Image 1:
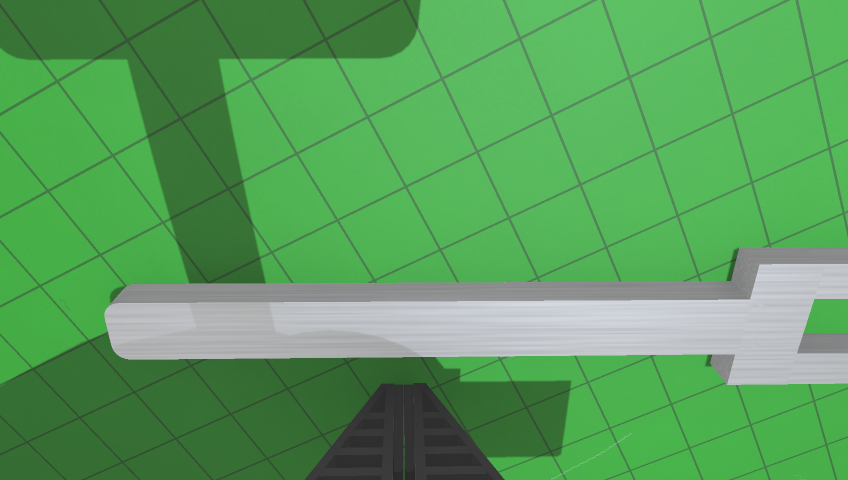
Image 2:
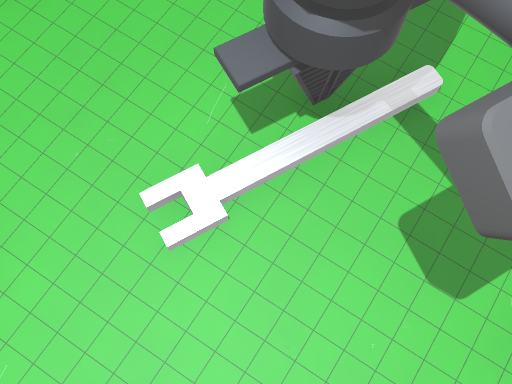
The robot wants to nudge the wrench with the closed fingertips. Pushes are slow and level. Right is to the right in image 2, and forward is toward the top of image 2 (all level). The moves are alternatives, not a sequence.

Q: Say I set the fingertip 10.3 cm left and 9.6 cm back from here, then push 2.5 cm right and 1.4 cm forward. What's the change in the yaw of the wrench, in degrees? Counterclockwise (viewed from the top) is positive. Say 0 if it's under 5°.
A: 0

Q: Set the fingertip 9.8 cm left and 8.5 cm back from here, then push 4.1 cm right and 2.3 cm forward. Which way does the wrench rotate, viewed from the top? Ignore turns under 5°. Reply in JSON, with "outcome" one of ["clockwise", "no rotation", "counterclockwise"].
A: {"outcome": "no rotation"}

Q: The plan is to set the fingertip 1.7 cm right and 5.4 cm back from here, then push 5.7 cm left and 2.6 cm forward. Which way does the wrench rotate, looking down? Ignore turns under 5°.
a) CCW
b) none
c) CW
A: b

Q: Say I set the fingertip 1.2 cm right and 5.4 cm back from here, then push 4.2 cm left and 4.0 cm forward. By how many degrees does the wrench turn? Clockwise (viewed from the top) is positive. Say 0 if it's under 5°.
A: -20

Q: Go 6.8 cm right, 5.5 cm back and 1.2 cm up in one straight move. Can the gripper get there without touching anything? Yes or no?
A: No

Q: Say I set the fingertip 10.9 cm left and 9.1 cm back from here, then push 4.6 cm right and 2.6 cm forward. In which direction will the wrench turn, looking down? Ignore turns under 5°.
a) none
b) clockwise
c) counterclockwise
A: a

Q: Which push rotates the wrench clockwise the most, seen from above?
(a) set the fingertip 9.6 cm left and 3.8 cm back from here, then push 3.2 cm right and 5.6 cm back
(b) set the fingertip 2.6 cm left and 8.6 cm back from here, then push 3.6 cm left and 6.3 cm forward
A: (b)

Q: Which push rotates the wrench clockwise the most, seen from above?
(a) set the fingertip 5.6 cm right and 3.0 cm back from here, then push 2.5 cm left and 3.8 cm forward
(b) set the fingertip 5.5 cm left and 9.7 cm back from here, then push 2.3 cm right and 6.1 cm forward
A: (b)

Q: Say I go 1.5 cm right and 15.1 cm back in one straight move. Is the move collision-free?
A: No.
